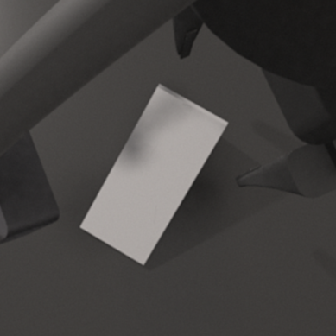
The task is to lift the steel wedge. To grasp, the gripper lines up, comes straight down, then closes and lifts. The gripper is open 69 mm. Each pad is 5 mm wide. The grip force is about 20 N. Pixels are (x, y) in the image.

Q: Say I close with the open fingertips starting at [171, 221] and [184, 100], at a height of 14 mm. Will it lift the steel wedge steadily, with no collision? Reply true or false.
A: false
